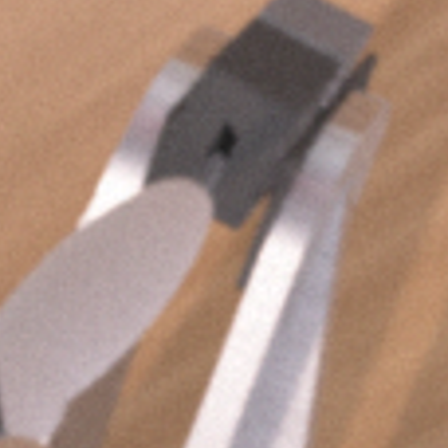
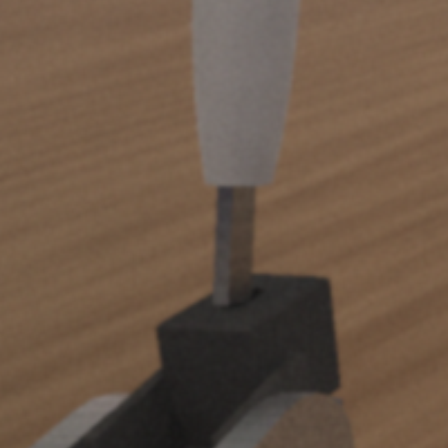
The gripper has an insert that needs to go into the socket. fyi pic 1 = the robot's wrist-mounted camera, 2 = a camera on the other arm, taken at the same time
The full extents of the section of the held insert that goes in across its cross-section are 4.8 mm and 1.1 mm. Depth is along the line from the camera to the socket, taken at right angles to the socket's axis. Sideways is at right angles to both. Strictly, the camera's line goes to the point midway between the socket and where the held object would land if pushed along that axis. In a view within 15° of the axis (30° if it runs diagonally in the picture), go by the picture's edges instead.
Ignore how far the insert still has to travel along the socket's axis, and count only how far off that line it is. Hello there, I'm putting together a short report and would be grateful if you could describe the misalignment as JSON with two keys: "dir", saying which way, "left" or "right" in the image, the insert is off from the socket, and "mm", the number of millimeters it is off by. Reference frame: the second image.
{"dir": "left", "mm": 1}
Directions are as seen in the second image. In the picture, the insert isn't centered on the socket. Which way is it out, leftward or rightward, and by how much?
Leftward, 1 mm
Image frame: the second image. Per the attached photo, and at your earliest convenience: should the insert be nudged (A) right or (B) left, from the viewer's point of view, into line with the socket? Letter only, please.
A
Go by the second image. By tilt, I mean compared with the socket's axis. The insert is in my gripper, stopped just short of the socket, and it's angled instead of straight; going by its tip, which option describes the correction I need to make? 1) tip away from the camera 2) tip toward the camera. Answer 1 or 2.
1
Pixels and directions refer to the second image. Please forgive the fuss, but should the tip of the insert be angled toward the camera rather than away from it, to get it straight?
No
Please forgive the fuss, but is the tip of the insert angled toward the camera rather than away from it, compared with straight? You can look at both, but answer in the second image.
Yes
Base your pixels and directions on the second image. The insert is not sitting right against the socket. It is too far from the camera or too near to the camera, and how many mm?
Too near to the camera, by 2 mm.
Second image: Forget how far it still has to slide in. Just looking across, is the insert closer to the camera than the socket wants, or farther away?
closer
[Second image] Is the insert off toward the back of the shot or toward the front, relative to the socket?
Toward the front
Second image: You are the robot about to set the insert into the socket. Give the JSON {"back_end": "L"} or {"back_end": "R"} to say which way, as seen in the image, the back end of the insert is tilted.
{"back_end": "R"}
